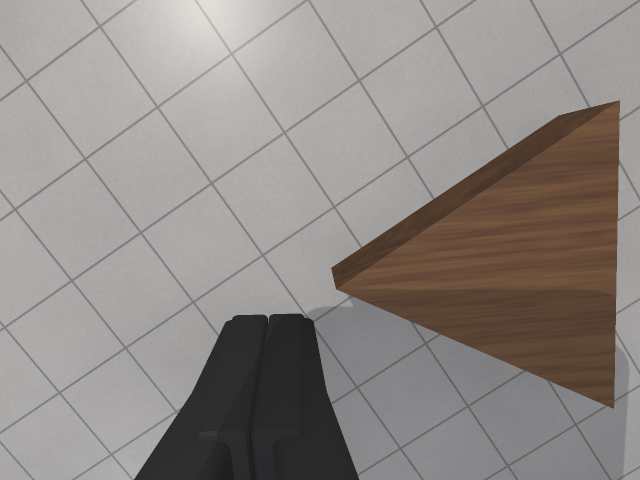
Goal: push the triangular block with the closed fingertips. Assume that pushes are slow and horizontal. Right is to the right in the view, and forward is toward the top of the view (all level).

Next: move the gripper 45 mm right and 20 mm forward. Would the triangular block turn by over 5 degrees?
Yes

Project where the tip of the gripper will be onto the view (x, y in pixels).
(469, 273)

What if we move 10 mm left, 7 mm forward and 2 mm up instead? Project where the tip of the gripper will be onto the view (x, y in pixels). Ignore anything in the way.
(224, 333)
